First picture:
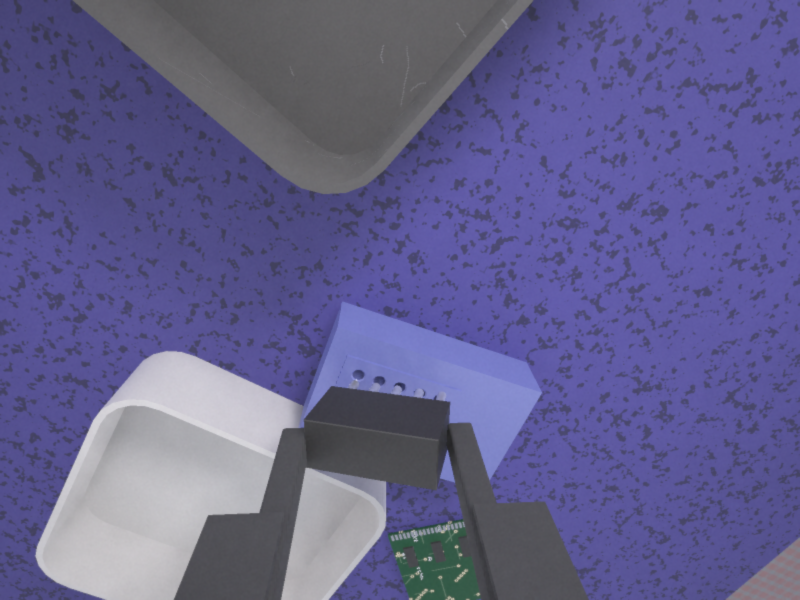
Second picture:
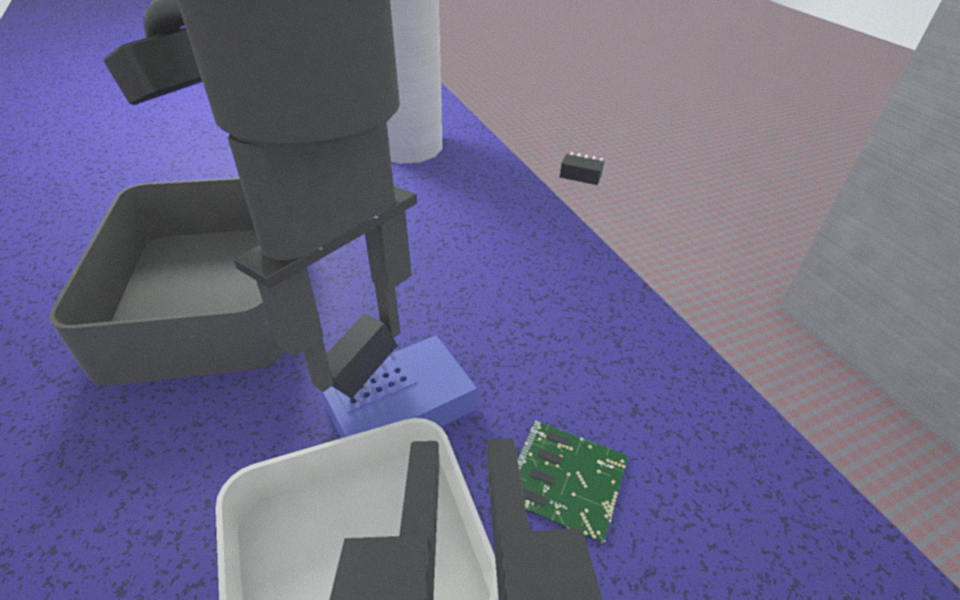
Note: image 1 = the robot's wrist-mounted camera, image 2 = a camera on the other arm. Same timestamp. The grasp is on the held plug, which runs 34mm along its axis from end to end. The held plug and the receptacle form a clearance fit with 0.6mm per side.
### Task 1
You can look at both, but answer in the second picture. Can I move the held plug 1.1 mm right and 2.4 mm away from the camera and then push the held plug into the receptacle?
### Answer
Not yet. That move goes the wrong way. Swing the held plug's back end 17° right and 4° away from the camera, pivoting on its leading end. Turn it 21° clockwise, as seen from its back end. Move the held plug 1.1 mm right and 2.4 mm toward the camera. Then slide it straight in.
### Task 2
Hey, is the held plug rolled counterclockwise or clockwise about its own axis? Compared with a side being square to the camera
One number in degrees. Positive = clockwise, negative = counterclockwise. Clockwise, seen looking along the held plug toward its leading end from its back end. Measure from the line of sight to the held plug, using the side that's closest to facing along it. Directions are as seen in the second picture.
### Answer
-17
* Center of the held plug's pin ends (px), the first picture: (397, 399)
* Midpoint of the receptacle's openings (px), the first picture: (395, 396)
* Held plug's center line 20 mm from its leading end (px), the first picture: (382, 429)
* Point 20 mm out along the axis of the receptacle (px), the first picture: (396, 431)
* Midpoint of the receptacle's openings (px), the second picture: (376, 384)
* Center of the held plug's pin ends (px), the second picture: (373, 376)
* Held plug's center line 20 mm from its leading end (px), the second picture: (360, 358)
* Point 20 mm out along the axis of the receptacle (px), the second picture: (373, 362)
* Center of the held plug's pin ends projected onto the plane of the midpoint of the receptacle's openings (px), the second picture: (374, 382)
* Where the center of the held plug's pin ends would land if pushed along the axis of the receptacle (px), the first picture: (397, 390)
